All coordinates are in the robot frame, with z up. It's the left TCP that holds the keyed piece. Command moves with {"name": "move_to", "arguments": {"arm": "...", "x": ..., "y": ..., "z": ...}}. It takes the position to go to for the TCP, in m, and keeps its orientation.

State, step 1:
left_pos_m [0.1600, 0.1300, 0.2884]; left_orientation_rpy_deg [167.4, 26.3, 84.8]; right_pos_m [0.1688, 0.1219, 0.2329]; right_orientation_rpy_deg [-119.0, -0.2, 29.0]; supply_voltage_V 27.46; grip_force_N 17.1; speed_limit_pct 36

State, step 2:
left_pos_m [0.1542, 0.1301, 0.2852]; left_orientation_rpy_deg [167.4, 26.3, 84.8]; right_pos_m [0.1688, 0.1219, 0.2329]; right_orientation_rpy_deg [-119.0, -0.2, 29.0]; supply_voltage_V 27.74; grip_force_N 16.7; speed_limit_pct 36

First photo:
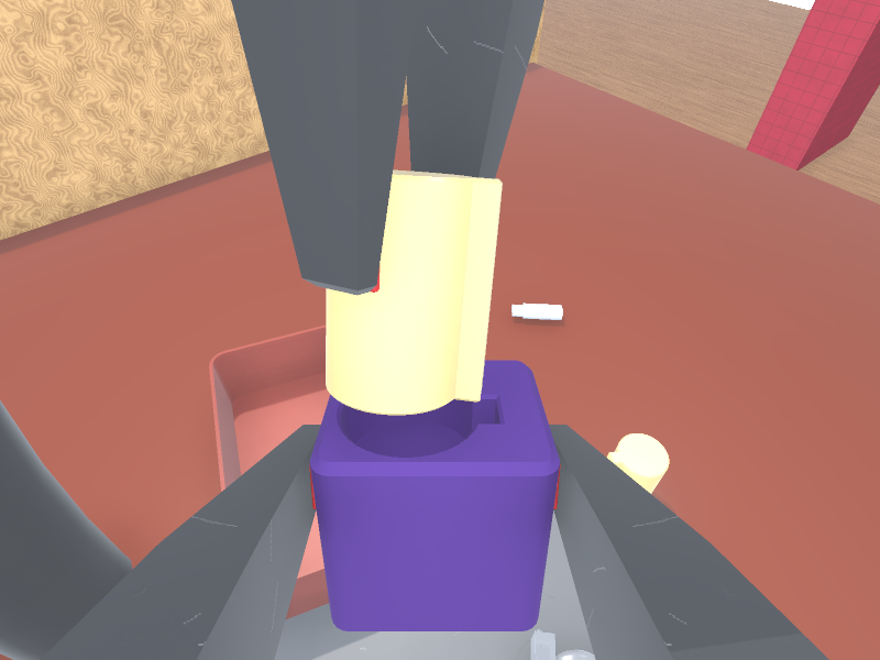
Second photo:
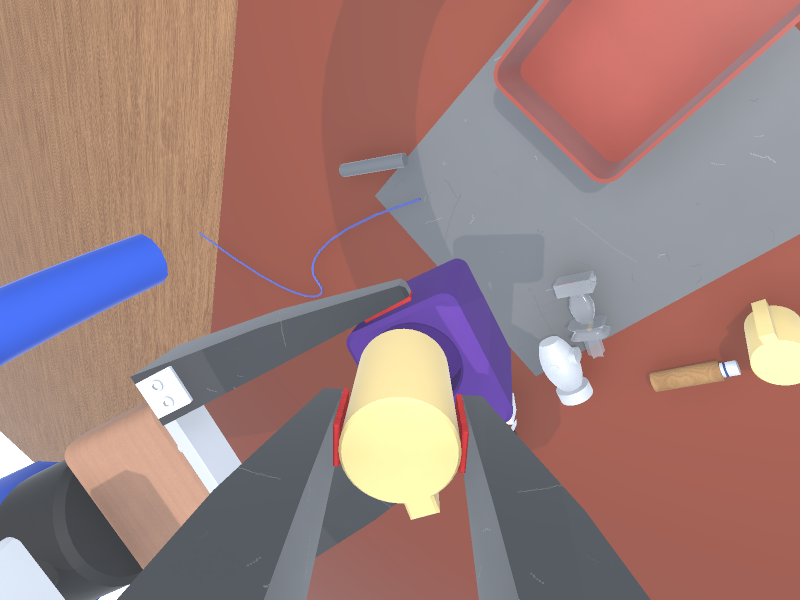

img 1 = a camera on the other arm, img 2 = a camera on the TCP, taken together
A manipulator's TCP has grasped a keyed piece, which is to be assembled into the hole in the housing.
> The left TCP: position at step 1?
[0.1600, 0.1300, 0.2884]
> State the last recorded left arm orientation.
[167.4, 26.3, 84.8]
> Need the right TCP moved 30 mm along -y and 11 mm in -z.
{"name": "move_to", "arguments": {"arm": "right", "x": 0.1688, "y": 0.0919, "z": 0.2219}}
